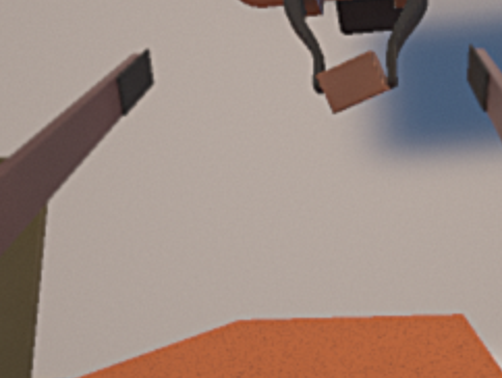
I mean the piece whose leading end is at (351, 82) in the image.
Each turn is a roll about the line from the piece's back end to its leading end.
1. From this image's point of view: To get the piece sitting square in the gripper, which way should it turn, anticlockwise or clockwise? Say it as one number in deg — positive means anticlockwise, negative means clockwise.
-19.3
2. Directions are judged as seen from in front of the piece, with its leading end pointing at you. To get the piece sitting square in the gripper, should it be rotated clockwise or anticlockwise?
Clockwise
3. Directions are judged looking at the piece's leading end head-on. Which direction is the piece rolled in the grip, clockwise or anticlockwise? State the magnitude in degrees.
19.3° anticlockwise
